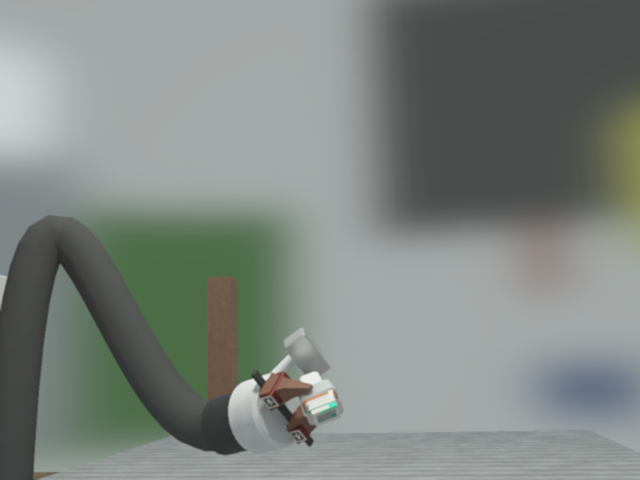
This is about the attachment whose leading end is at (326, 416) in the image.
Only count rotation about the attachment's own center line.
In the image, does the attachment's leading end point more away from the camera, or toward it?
Toward
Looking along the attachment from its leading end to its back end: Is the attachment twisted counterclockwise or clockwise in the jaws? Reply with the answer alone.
Clockwise
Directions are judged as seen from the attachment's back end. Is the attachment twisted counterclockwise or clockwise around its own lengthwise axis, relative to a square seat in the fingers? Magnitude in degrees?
18° counterclockwise
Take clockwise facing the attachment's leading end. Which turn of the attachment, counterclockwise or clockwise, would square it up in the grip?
Counterclockwise
